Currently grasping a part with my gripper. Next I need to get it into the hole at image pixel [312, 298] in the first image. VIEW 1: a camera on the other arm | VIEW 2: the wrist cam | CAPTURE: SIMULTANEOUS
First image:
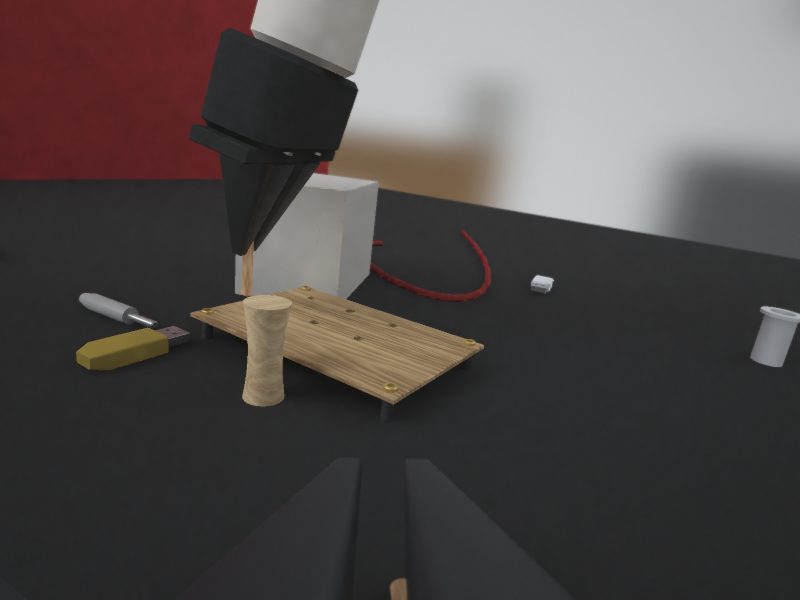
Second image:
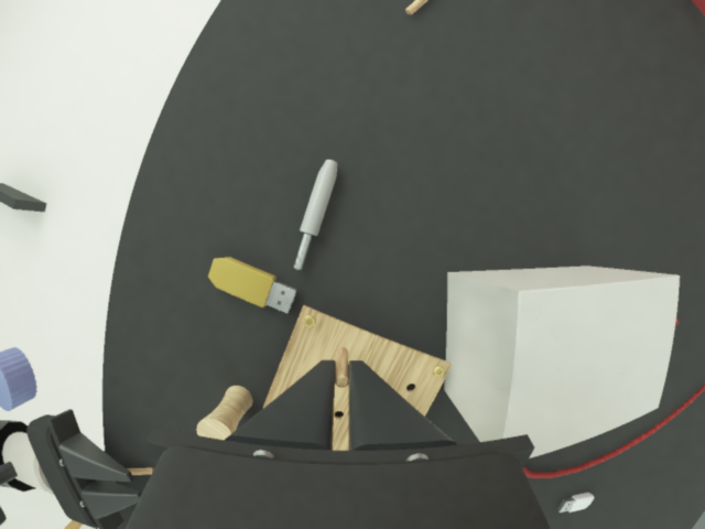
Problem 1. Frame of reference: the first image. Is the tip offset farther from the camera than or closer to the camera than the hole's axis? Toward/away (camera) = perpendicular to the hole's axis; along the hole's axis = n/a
Closer
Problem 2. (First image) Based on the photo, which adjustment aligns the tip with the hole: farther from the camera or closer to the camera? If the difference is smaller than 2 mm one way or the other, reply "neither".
Farther
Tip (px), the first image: (246, 295)
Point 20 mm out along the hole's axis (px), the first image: (314, 263)
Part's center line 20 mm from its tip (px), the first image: (247, 256)
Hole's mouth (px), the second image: (411, 388)
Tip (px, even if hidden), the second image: (342, 351)
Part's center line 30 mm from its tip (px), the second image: (342, 378)
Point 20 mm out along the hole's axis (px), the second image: (420, 406)
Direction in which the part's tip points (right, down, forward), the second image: [-0.03, -0.05, 1.00]
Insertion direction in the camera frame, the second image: [-0.02, -0.06, 1.00]
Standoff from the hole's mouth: 7.0 mm
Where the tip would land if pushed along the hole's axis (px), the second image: (342, 346)
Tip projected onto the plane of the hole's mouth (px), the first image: (246, 308)
